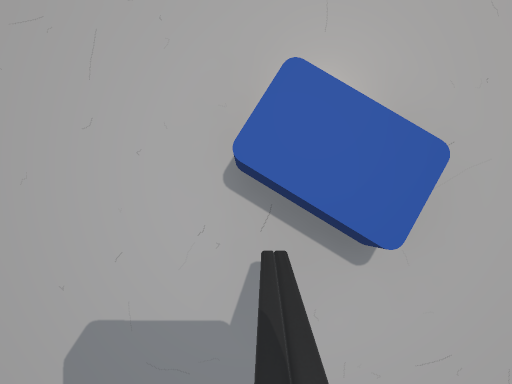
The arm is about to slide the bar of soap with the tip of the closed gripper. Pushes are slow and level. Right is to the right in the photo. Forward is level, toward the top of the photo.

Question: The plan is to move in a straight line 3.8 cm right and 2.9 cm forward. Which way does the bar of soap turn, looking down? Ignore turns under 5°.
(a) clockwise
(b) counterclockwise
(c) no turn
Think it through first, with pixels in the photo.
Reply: The push goes from [273, 256] to [361, 188].
In the photo, it goes mostly right.
The center of mass is at [333, 156].
The push's line passes below the center of mass.
Pushing right, below the center of mass, turns it counterclockwise.
Answer: b

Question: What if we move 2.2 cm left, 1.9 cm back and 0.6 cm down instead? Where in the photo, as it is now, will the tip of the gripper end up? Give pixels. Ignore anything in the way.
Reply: [221, 301]

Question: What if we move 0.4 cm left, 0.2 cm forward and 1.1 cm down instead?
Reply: [263, 248]

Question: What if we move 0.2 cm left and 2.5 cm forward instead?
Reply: [269, 198]

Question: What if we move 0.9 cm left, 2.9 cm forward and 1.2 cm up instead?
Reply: [252, 184]
